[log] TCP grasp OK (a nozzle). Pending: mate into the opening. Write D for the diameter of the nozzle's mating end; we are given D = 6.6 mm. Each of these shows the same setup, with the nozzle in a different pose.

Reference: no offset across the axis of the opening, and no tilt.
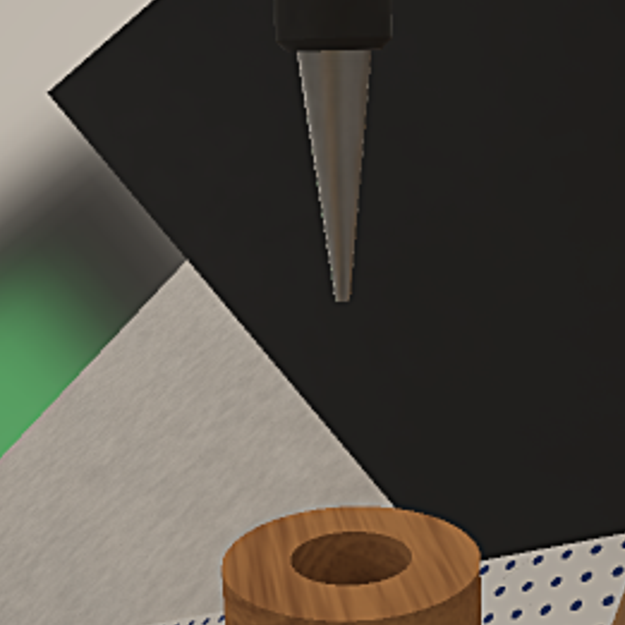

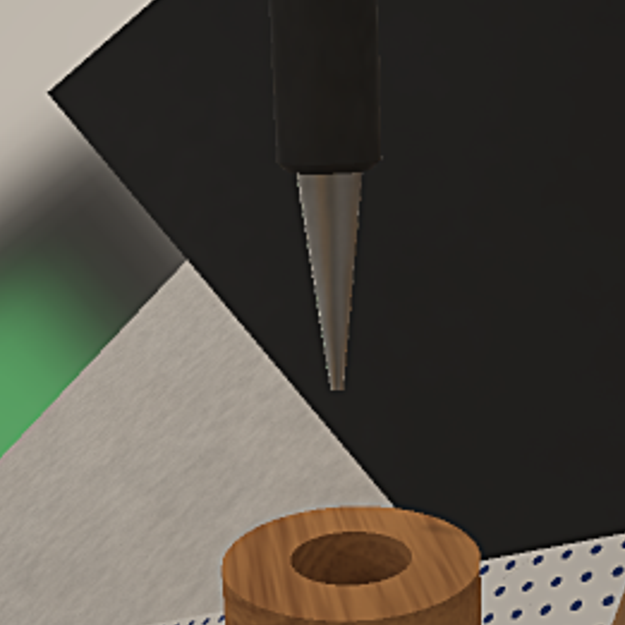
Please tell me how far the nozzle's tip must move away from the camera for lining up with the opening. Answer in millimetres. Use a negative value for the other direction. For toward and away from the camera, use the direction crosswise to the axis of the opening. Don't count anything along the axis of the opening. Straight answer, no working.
-9

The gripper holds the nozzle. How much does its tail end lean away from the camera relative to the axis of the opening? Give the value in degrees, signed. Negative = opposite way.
0
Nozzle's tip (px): (337, 389)

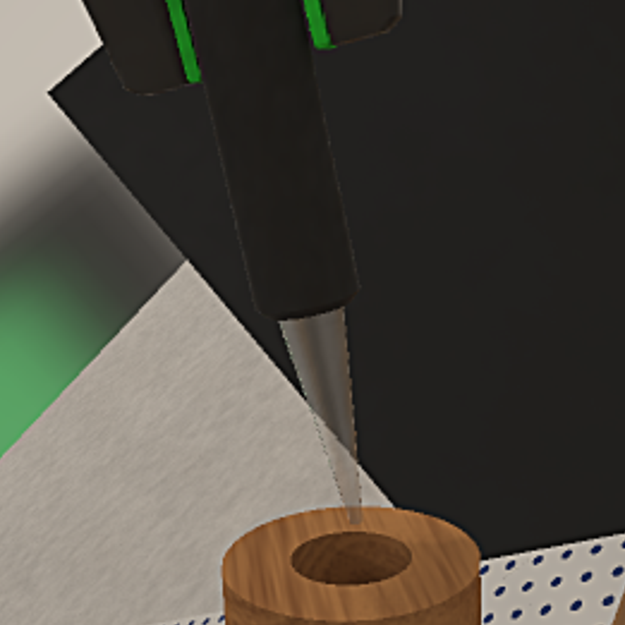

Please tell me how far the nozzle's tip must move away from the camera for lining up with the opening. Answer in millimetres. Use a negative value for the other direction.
-3

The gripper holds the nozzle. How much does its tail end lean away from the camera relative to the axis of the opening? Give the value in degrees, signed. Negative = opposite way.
+1
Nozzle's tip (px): (356, 521)
